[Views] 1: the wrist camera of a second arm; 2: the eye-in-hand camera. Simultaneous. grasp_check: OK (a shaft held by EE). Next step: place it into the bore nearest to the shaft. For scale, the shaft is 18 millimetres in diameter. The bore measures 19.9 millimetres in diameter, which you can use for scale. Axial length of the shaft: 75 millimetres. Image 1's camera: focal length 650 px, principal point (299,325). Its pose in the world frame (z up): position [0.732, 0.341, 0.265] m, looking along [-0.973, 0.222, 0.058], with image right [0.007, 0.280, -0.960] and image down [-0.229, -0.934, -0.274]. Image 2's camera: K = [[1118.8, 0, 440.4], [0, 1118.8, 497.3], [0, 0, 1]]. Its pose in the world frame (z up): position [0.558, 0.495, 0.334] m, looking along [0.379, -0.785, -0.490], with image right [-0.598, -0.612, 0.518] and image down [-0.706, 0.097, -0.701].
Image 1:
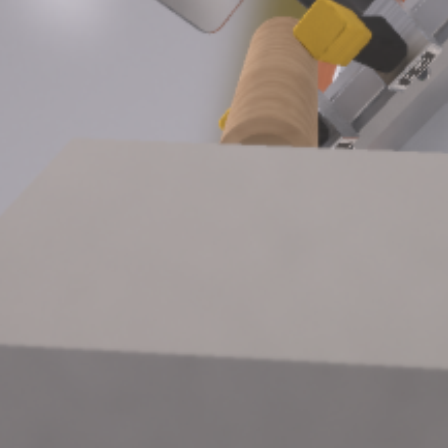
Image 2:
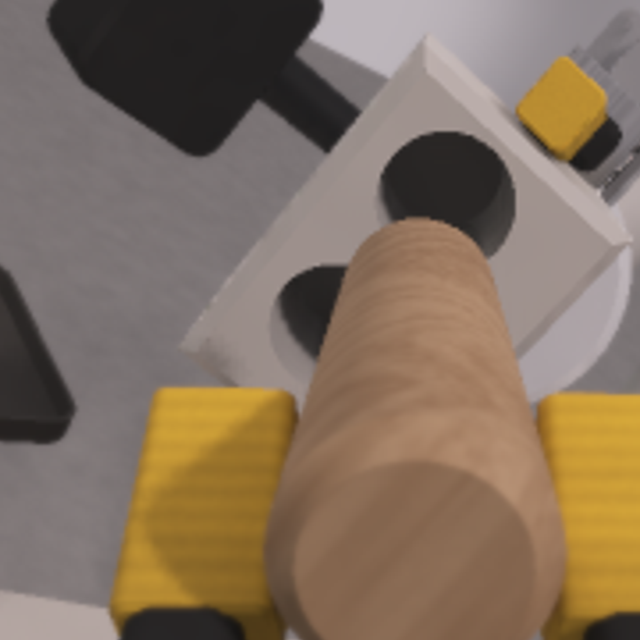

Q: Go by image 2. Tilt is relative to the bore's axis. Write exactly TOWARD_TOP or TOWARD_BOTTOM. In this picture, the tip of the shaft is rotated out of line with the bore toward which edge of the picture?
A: TOWARD_BOTTOM
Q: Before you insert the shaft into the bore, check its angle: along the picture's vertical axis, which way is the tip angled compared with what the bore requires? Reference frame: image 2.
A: Down
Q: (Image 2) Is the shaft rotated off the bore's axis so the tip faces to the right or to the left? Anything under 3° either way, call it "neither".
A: neither
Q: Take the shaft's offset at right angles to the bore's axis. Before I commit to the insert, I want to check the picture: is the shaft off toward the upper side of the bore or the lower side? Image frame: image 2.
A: It's off toward the lower side in the picture.
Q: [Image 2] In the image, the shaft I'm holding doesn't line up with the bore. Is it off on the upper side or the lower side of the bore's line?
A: lower
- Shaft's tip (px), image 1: (266,172)
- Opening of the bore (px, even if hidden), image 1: (199,249)
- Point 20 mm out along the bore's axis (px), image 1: (222,187)
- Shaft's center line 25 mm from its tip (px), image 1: (273,120)
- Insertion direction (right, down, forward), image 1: [-0.06, 0.60, -0.80]
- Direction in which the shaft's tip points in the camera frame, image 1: [-0.02, 0.61, -0.79]
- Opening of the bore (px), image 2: (445,204)
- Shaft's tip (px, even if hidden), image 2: (419,292)
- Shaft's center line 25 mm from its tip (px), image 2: (418,346)
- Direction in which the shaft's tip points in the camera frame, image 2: [-0.02, -0.38, 0.92]
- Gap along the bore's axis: 28.6 mm
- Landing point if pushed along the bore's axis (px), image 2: (423,241)
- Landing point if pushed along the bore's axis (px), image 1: (244,258)
